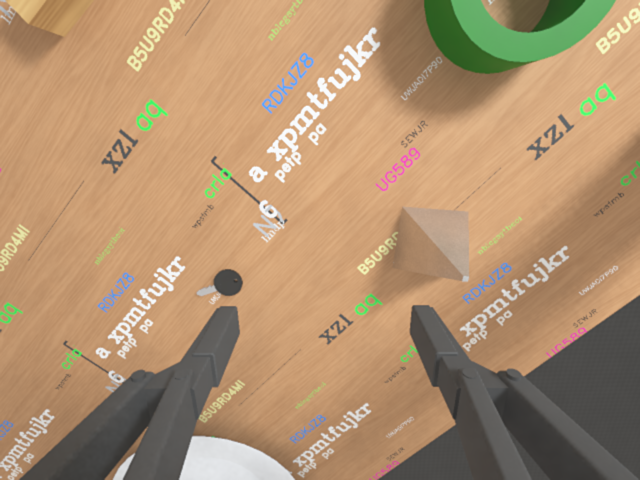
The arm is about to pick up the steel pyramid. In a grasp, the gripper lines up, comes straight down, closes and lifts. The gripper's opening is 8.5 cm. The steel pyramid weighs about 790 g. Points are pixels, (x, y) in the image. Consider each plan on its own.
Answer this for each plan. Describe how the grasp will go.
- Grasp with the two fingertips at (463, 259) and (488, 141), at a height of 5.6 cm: A finger hits the steel pyramid on the way in.
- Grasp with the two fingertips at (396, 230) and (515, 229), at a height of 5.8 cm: The fingers miss it, and close on air.
